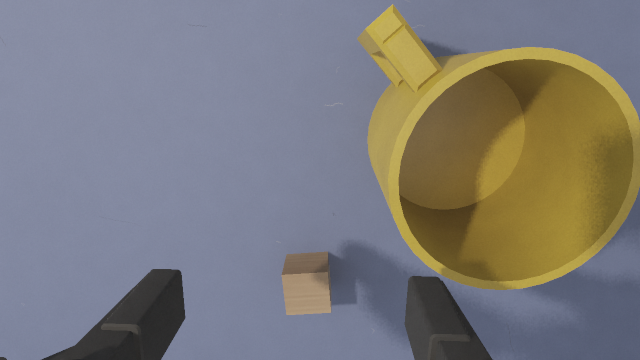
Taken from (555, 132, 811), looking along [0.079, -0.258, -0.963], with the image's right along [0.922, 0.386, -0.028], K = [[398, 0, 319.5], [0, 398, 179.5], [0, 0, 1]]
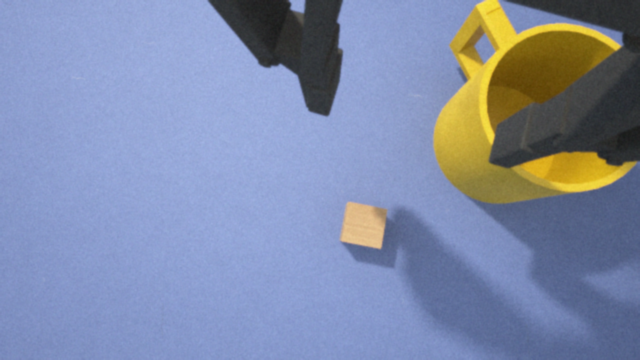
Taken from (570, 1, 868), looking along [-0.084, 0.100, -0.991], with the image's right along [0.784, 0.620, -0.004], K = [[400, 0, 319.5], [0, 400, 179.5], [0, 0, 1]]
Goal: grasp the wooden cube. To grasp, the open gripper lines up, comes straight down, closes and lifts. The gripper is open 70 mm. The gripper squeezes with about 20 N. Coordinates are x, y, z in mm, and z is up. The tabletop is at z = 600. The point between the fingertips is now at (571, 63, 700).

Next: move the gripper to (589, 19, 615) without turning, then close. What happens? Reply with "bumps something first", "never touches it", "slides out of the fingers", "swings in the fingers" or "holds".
holds

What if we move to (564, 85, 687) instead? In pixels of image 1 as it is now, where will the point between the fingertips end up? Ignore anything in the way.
(302, 216)

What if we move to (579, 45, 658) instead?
(304, 284)

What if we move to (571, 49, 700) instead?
(278, 333)

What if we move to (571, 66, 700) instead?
(297, 291)
